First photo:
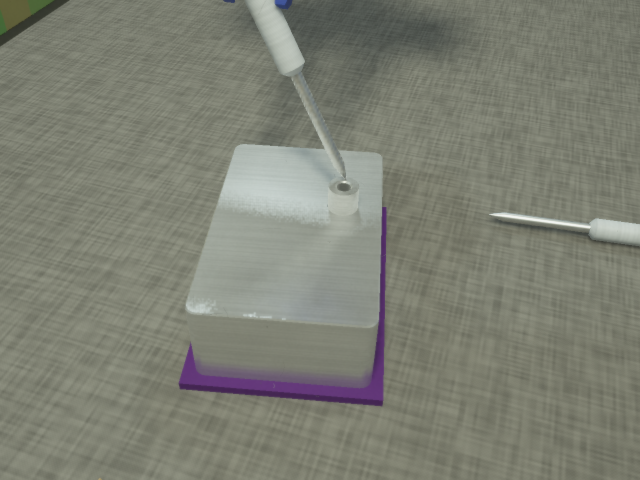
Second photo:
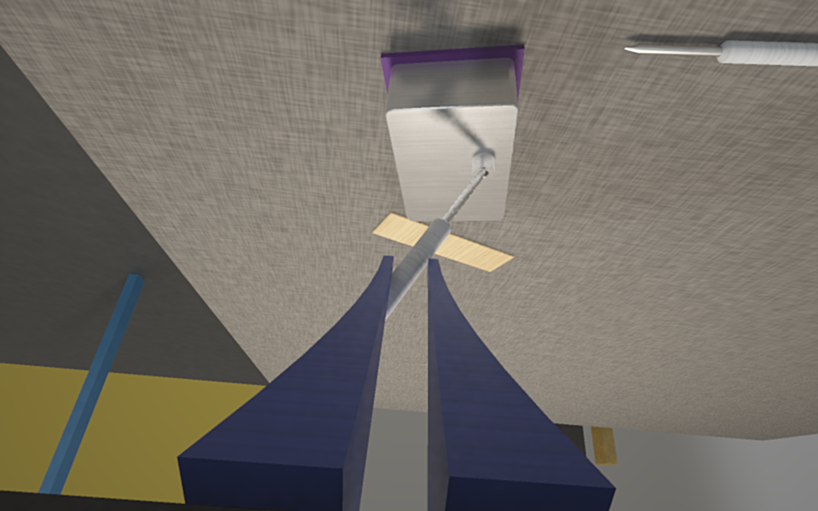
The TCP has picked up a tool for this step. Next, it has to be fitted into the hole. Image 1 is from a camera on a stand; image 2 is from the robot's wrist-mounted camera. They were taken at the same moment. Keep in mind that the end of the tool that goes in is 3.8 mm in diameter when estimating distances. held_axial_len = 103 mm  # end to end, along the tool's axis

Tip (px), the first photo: (345, 179)
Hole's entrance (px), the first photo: (343, 186)
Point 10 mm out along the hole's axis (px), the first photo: (345, 161)
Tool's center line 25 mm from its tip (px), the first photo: (314, 112)
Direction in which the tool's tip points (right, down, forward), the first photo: [0.42, 0.80, 0.43]
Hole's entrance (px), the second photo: (483, 174)
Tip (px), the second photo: (484, 169)
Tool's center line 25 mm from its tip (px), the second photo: (459, 203)
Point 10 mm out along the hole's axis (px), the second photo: (484, 191)
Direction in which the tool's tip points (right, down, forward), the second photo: [0.52, -0.67, 0.52]
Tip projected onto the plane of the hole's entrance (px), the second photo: (484, 169)
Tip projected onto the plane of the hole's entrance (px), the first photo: (345, 179)
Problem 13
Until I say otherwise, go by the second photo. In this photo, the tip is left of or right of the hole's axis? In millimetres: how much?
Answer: 0.6 mm right
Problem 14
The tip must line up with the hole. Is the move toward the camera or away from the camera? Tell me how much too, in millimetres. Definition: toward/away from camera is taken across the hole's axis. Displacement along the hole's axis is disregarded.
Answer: 3.4 mm away
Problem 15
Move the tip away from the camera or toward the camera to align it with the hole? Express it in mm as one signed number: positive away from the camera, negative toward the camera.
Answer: 3.4
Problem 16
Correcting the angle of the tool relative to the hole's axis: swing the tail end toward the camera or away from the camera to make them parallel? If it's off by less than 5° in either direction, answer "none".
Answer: Away
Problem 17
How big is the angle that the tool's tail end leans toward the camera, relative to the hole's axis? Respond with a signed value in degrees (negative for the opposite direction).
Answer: 13
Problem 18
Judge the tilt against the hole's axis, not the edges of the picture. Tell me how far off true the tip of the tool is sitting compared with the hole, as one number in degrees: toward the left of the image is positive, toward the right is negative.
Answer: -26°
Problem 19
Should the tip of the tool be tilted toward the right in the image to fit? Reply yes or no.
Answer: no
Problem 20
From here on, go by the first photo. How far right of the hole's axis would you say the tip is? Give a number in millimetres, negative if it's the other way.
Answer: 0.5
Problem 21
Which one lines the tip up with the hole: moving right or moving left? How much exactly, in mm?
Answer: 0.5 mm left
